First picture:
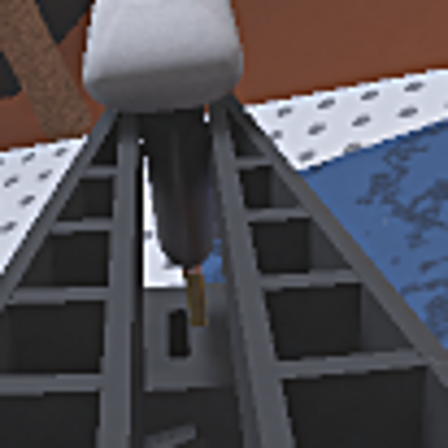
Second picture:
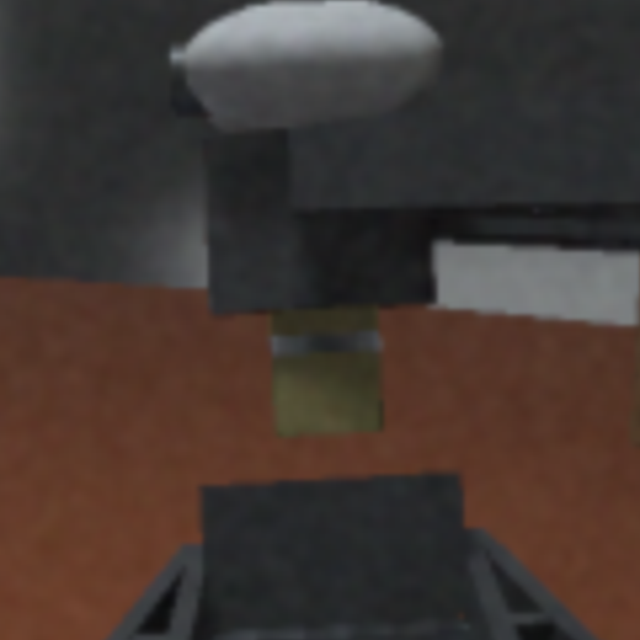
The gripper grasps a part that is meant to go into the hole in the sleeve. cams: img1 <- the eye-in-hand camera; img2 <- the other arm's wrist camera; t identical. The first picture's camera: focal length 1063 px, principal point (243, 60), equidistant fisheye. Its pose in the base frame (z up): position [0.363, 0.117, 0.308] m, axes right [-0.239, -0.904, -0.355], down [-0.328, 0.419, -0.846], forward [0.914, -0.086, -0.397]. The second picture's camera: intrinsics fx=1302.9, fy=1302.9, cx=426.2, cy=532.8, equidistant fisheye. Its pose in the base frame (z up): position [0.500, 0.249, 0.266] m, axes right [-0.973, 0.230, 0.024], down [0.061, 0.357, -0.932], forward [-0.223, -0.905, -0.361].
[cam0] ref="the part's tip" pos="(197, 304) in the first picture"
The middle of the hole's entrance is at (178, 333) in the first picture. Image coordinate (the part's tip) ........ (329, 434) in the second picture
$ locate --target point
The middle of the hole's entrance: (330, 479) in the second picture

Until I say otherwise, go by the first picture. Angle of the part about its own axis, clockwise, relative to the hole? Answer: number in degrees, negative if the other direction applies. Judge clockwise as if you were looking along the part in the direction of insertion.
0
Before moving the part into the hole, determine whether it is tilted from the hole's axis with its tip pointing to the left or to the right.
Right
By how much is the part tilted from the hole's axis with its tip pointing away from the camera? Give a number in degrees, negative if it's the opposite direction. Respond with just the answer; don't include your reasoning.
0
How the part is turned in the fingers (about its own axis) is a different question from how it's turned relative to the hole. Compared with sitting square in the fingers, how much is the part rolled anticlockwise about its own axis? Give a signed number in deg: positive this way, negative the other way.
0
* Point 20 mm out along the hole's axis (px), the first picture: (169, 203)
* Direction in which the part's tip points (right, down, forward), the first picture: [0.09, 0.93, 0.35]
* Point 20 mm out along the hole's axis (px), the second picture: (319, 279)
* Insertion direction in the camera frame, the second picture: [0.05, 1.00, 0.04]
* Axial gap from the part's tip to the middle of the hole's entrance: 0.005 m
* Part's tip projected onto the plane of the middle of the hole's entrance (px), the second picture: (332, 479)
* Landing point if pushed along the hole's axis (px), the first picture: (199, 332)
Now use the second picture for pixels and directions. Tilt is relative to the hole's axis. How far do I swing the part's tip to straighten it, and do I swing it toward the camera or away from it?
4°, toward the camera
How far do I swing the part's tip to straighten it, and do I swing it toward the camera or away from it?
4°, toward the camera
